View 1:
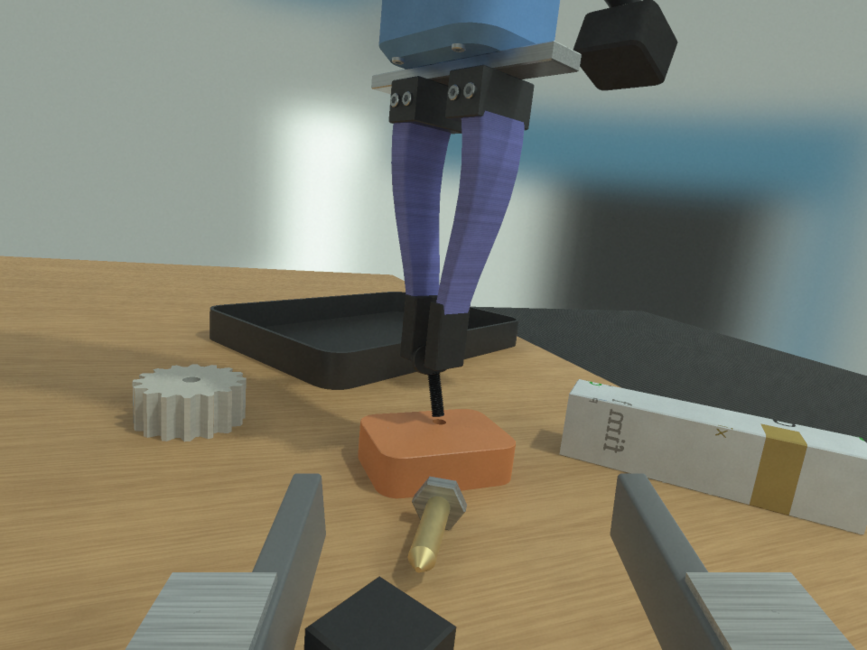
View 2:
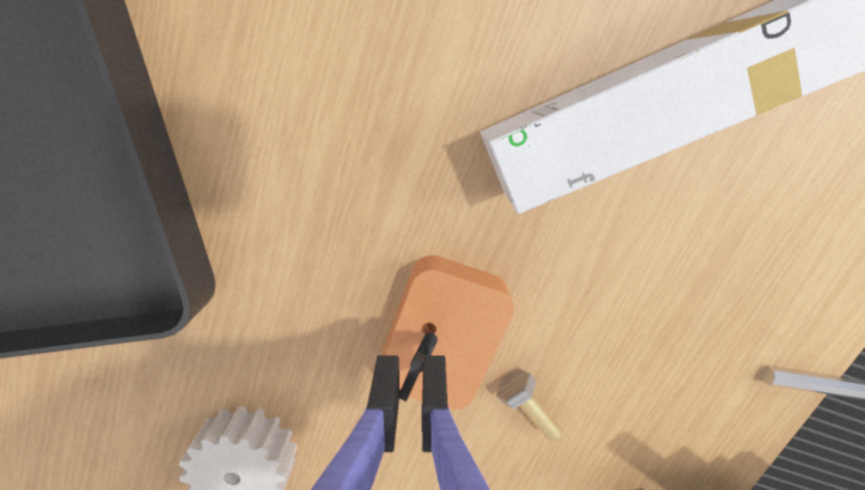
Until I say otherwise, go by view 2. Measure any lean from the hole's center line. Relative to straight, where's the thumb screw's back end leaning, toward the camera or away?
It's leaning away from the camera.
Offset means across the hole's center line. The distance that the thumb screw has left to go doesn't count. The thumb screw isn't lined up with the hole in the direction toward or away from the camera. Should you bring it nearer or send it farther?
Nearer
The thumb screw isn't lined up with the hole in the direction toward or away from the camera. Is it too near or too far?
Too far
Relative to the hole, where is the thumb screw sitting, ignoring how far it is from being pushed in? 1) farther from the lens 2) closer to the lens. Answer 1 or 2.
1
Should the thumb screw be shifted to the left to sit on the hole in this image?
Yes
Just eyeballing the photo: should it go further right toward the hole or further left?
It should go further left.
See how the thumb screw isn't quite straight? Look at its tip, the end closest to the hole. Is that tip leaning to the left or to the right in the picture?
Right
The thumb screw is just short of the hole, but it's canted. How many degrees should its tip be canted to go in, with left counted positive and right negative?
+15°
